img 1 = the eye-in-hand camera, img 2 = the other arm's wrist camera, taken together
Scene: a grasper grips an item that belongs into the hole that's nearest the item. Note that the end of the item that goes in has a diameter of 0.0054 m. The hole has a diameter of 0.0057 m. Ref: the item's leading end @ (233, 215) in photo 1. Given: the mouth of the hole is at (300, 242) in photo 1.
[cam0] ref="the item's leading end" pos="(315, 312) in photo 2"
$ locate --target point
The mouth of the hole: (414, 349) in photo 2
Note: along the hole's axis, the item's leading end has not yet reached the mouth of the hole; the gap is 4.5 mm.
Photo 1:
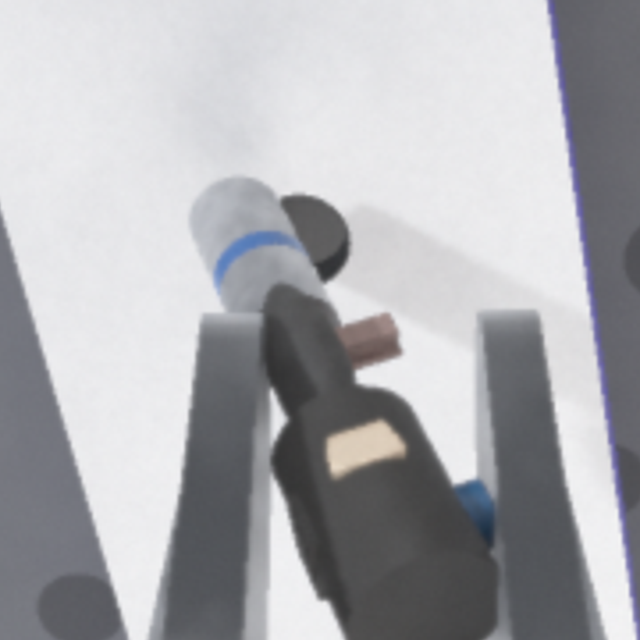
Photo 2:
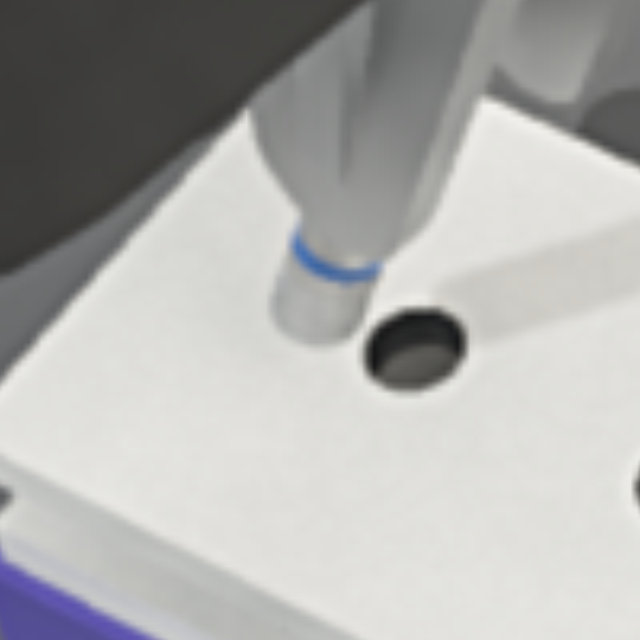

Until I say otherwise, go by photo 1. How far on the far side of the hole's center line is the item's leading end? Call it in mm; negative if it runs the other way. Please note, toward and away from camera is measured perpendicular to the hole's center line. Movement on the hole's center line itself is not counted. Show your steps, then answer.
Photo 1: tip at (233, 215), hole at (300, 242)
Photo 2: tip at (315, 312), hole at (414, 349)
Let g be the gap along the axis, d the offset away from photo 1's camera, and s the offset to the right in photo 1
s ≈ -4.0 mm
In photo 1 it looks -1.2 mm out along the axis: 0.35 g + 0.93 d + 0.05 s = -1.2
In photo 2 it looks 3.4 mm out along the axis: 0.6 g - 0.73 d + 0.33 s = 3.4
Solving: g = 4.5 mm, d = -2.8 mm
Answer: -2.8
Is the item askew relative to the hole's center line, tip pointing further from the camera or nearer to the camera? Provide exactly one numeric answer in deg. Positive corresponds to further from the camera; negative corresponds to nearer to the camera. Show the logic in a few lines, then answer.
Tip at (233, 215)
30 mm back along its center line: (399, 558)
If it were straight, that would be at (194, 452)
The difference has a component of 104.5 px further from the camera
At about 19.65 px/mm, that's 104.5 / 19.65 = 5.3 mm
Its tail end leans asin(5.3 / 30) = 10° that way, so its tip points nearer to the camera
Answer: -10
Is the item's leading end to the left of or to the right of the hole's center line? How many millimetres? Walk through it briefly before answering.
Tip at (233, 215), hole at (300, 242)
Gap along the axis ≈ 4.5 mm
Pushed straight in, it lands at (238, 189)
Its miss has a component of 68.0 px to the left
Scale that way ≈ 16.94 px/mm
Offset = 68.0 / 16.94 = 4.0 mm
Answer: 4.0 mm left
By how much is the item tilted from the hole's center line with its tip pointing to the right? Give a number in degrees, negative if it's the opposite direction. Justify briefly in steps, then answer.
Tip at (233, 215)
30 mm back along its center line: (399, 558)
If it were straight, that would be at (194, 452)
The difference has a component of 219.2 px to the right
At about 22.54 px/mm, that's 219.2 / 22.54 = 9.7 mm
Its tail end leans asin(9.7 / 30) = 19° that way, so its tip points to the left
Answer: -19
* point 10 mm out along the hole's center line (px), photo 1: (295, 306)
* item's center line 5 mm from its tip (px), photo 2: (335, 256)
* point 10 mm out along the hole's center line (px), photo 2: (389, 243)
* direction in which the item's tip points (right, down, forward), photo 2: [-0.36, 0.71, 0.60]
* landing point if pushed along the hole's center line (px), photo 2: (327, 359)
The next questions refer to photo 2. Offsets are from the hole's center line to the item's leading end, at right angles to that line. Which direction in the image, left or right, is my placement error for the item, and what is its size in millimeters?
Left, 4.8 mm
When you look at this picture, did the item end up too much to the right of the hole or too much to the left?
left
